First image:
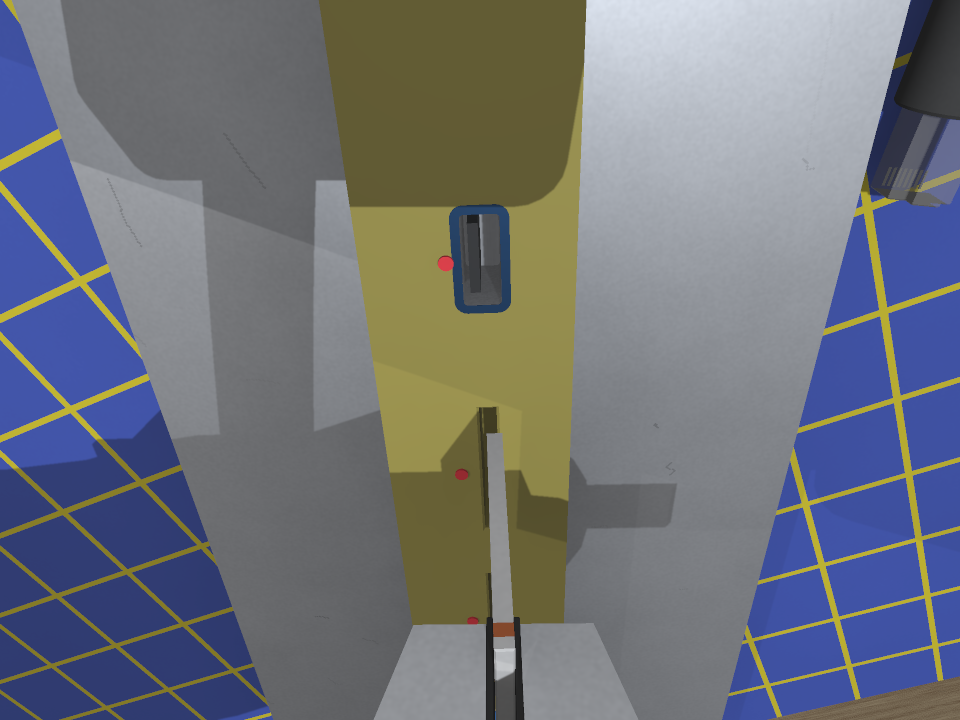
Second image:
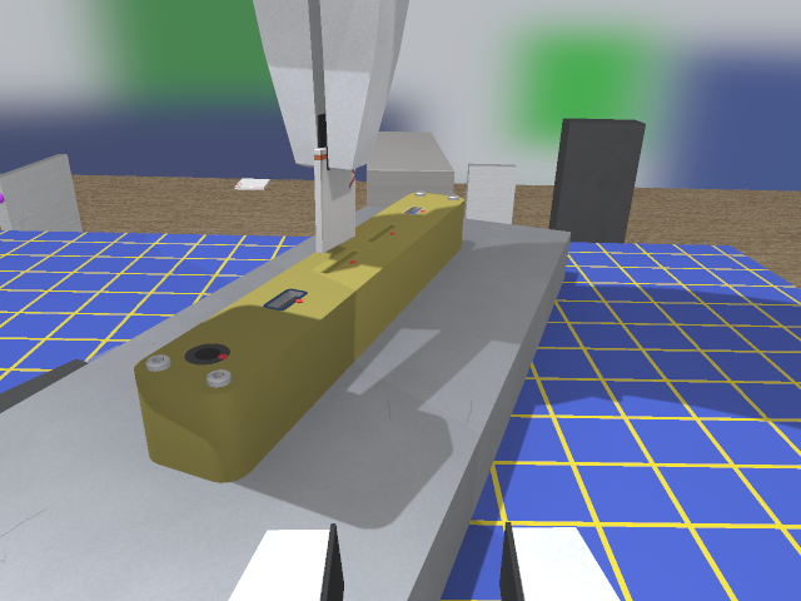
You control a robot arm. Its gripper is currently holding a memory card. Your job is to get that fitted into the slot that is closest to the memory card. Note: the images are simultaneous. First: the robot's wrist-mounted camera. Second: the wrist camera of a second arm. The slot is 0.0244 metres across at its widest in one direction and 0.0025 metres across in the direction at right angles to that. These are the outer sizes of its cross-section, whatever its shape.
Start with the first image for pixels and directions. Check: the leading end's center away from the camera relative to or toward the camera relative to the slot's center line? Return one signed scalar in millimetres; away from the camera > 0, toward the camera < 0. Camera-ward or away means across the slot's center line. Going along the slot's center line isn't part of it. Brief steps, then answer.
The first image: leading end at [495, 494], slot at [490, 472]
The second image: leading end at [337, 244], slot at [341, 260]
Let g be the gap along the axis, d the offset away from the first image's camera, and s the offset to the right in the first image
s ≈ 0.7 mm
In the first image it looks 3.1 mm out along the axis: 0.67 g + 0.74 d = 3.1
In the second image it looks 5.5 mm out along the axis: 0.94 g + 0.3 d + 0.16 s = 5.5
Solving: g = 6.2 mm, d = -1.4 mm
Answer: -1.4

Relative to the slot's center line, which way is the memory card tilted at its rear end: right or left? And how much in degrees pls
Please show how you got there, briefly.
Leading end at [495, 494]
30 mm back along its center line: [504, 696]
If it were straight, that would be at [500, 689]
The difference has a component of 4.6 px right
At about 9.15 px/mm, that's 4.6 / 9.15 = 0.5 mm
Its rear end leans asin(0.5 / 30) = 1° that way, so its leading end points left
Answer: 1° right

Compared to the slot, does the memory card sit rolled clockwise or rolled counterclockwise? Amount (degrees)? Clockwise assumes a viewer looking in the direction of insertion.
1° clockwise

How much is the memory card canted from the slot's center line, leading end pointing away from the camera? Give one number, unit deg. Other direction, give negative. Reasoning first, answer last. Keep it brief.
If it were straight, the memory card would be seen about 44° from end-on
It's seen about 46° from end-on
Its rear end leans 46 - 44 = 2° away from the camera, so its leading end points toward the camera
Answer: -2

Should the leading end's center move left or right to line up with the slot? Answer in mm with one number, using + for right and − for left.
-0.7
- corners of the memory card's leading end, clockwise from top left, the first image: [486, 432], [502, 432], [503, 548], [490, 549]
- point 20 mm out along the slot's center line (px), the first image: [492, 577]
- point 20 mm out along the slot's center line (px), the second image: [340, 202]
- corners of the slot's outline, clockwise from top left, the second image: [320, 272], [353, 249], [359, 250], [327, 273]
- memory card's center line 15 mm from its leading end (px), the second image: [336, 199]
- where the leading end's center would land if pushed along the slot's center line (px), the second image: [337, 261]
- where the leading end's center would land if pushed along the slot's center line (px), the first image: [495, 466]
